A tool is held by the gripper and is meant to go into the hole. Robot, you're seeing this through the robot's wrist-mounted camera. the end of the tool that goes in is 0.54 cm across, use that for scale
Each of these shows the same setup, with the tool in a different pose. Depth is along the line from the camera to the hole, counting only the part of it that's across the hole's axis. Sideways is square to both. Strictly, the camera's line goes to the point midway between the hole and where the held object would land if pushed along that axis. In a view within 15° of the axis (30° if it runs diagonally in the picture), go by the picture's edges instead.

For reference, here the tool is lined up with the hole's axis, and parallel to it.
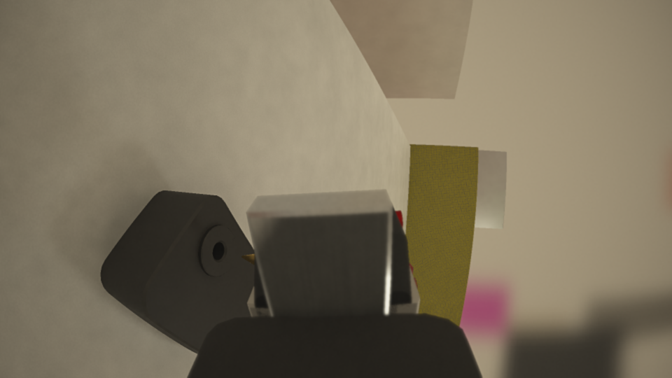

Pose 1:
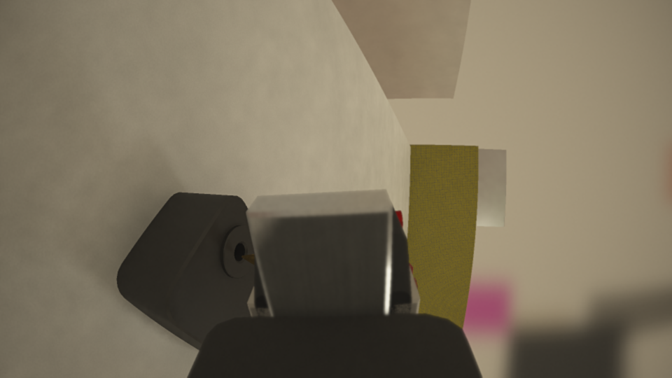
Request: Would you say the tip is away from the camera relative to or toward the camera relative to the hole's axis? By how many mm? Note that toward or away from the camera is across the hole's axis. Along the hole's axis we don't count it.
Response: toward, 3.1 mm
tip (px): [242, 256]
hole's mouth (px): [241, 252]
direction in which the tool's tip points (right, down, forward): [-0.95, -0.06, 0.32]
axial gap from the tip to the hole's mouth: 3.1 mm

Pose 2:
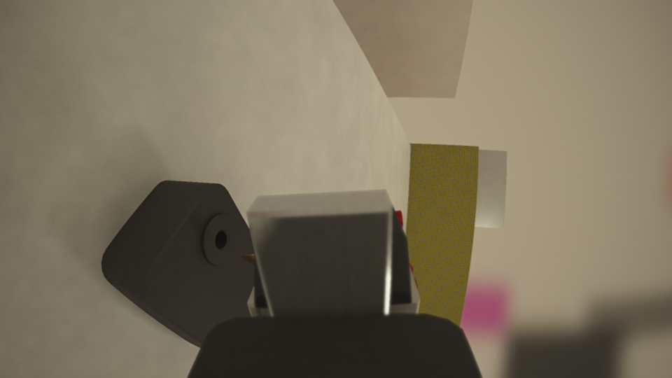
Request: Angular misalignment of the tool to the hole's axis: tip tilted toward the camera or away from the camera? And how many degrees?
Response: 0°
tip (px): [242, 256]
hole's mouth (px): [222, 240]
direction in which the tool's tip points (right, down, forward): [-0.95, -0.06, 0.32]
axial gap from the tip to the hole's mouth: 10.5 mm

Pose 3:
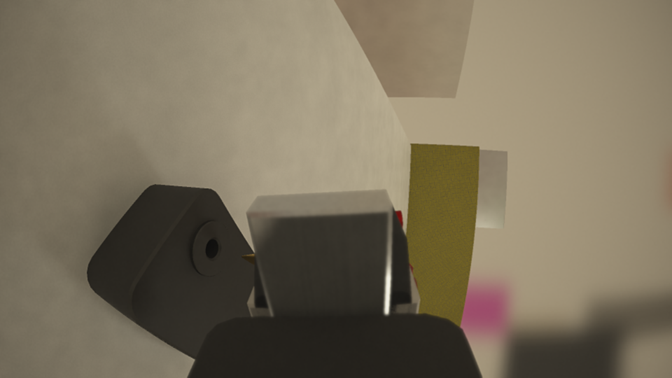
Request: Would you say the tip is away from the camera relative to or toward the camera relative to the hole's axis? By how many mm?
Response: away, 8.1 mm
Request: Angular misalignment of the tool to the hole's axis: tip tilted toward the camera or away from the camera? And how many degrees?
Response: 0°
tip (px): [242, 256]
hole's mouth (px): [213, 249]
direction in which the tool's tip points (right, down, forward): [-0.95, -0.06, 0.32]
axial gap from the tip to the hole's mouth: 7.8 mm

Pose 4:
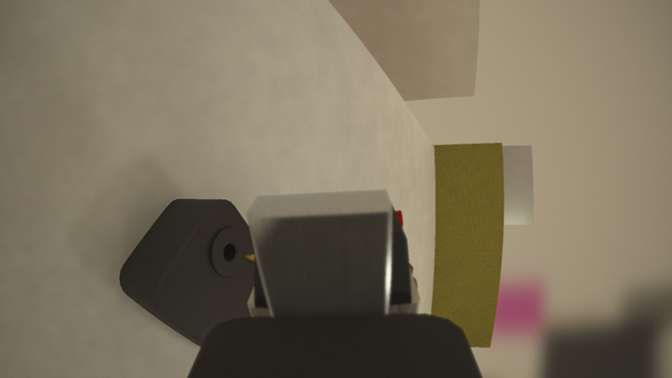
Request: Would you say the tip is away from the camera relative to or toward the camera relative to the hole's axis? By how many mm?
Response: toward, 5.5 mm
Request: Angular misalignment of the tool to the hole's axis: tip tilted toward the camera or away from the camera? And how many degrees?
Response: toward, 7°
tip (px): [242, 256]
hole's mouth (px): [231, 252]
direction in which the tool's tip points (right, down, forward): [-0.95, -0.06, 0.32]
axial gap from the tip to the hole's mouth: 11.7 mm

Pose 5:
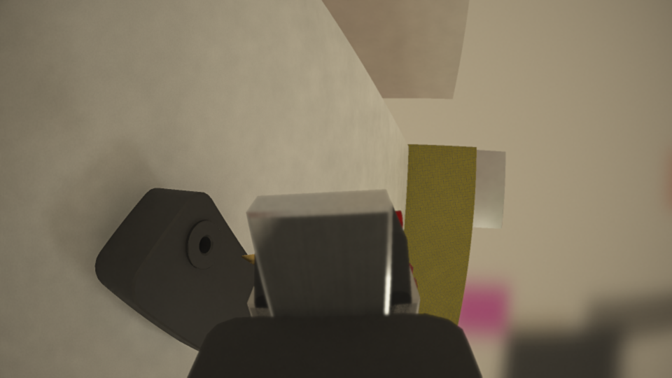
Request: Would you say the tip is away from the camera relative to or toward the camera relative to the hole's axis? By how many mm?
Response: toward, 1.5 mm
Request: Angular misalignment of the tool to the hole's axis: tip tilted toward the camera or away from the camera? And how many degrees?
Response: 0°
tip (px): [242, 256]
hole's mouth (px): [206, 245]
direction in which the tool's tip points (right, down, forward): [-0.95, -0.06, 0.32]
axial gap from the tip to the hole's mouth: 20.9 mm

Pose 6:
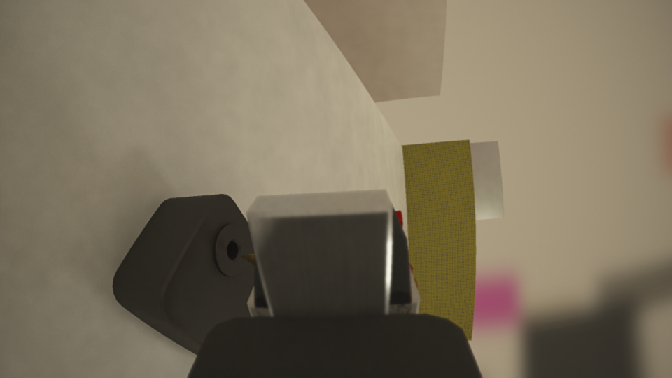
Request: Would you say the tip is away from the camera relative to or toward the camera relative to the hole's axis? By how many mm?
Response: toward, 1.2 mm
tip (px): [242, 256]
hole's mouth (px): [234, 250]
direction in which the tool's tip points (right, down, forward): [-0.95, -0.06, 0.32]
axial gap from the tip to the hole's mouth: 5.0 mm

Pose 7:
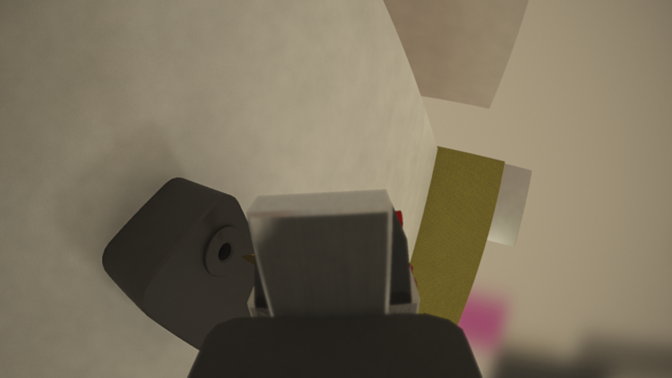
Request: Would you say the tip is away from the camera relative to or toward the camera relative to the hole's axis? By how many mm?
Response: away, 0.9 mm
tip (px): [242, 256]
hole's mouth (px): [226, 252]
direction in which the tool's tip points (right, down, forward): [-0.95, -0.06, 0.32]
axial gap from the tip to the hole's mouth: 7.2 mm
